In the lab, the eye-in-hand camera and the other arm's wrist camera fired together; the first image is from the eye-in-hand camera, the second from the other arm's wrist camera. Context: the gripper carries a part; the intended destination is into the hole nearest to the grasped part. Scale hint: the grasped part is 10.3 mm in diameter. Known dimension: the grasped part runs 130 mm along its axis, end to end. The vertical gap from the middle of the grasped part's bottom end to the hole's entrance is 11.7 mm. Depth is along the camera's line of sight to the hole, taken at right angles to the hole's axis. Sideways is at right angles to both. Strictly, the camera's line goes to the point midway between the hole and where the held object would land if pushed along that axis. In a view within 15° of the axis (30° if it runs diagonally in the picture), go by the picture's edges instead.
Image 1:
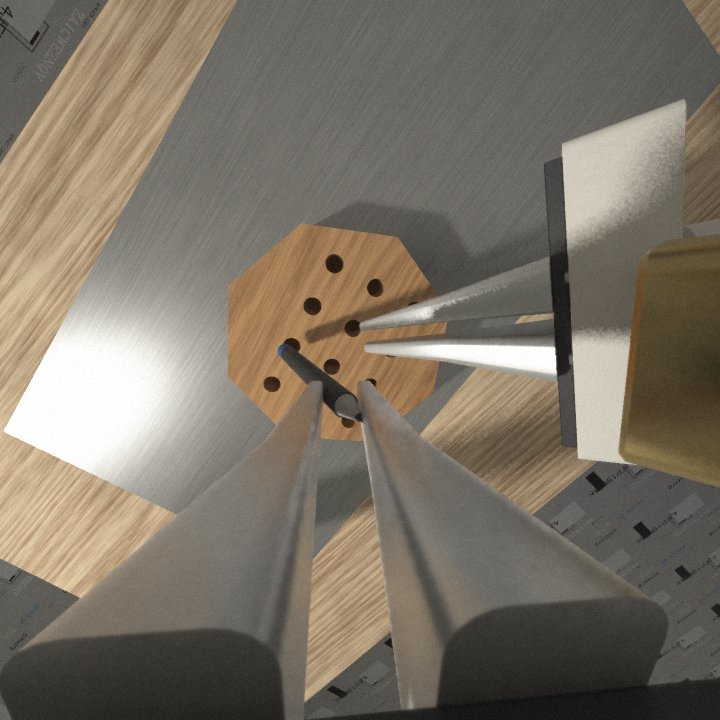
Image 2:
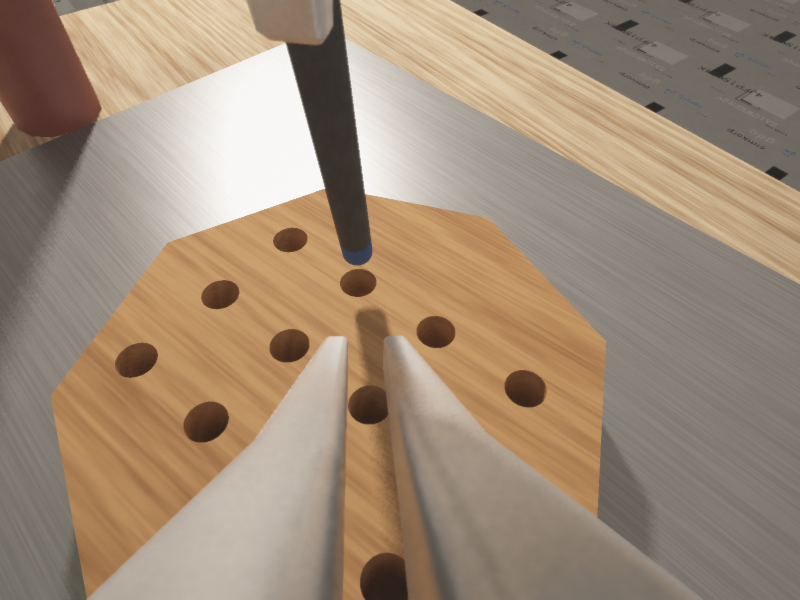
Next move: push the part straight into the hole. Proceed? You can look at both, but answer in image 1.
Not yet. Swing the part's tail end 15° left and 13° to the far side, pivoting on its leading end. Shift the part 2.7 mm right and 2.1 mm to the near side. Then push it straight in.
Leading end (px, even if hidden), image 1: [284, 350]
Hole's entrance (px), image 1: [291, 346]
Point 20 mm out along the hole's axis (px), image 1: [287, 353]
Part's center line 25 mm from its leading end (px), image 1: [292, 357]
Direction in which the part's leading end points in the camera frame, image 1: [-0.42, -0.21, 0.88]
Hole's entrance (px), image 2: [358, 282]
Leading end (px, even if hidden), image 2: [357, 252]
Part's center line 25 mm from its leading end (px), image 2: [351, 219]
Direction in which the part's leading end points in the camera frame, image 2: [0.00, 0.31, 0.95]
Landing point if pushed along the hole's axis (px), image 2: [359, 275]
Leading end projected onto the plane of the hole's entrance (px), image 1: [287, 346]
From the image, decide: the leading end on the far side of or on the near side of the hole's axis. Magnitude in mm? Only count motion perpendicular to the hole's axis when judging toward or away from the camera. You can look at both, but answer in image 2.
Far side, 3.4 mm
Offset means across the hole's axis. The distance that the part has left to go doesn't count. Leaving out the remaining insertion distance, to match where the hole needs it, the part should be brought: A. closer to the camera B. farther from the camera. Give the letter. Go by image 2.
A
